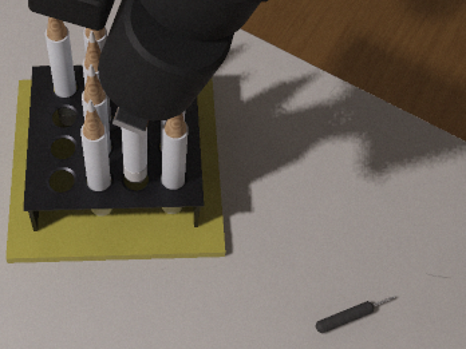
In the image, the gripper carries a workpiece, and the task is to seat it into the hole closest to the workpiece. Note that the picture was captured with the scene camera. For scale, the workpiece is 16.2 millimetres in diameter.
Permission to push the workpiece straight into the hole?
Yes. It's lined up and straight, so slide it straight in.
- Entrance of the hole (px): (136, 178)
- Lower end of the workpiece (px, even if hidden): (135, 172)
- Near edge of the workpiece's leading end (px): (136, 181)
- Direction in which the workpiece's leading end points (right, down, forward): [-0.03, 0.56, 0.83]
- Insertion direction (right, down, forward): [-0.03, 0.56, 0.83]
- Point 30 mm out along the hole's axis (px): (135, 157)
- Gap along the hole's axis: 9.5 mm
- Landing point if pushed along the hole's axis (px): (135, 178)
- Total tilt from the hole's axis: 0 degrees
